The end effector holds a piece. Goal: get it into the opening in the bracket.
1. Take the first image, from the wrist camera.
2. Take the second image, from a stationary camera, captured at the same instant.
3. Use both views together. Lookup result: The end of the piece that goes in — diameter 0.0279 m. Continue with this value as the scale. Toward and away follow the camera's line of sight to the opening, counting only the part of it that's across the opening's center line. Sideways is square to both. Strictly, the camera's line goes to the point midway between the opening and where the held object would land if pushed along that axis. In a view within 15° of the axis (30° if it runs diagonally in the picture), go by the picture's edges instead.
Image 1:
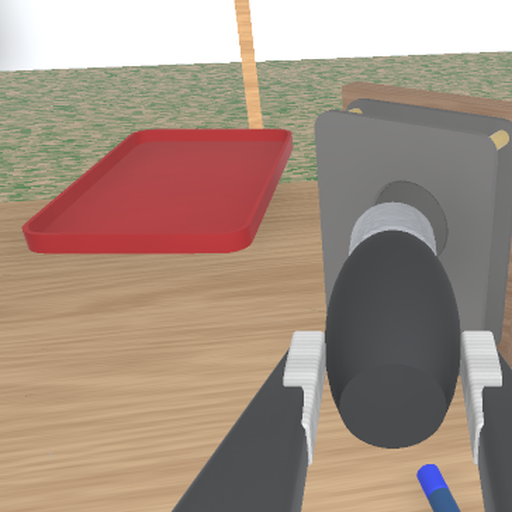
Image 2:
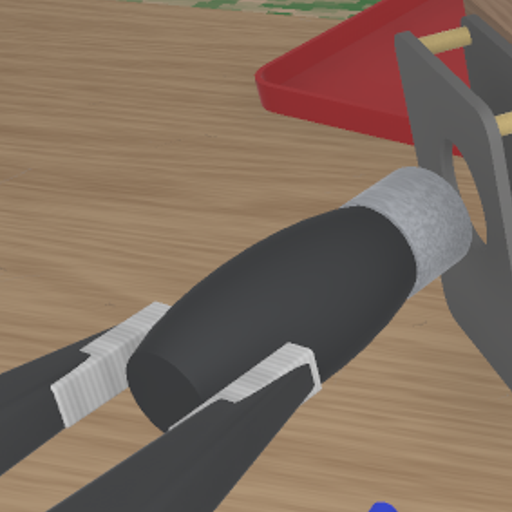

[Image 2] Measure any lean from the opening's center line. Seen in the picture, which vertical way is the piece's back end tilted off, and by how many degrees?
Down, 14°
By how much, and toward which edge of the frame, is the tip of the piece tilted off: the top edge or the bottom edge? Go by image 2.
14° toward the top edge
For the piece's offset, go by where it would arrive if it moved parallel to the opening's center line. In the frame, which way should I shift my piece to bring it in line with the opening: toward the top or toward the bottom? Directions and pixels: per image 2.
top
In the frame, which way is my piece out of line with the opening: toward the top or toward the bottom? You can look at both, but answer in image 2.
bottom
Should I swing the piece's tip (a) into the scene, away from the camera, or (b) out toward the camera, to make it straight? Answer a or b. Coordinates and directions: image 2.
b
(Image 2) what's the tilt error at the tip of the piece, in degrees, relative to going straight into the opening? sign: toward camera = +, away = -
-28°
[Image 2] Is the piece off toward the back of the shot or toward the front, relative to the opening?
Toward the back
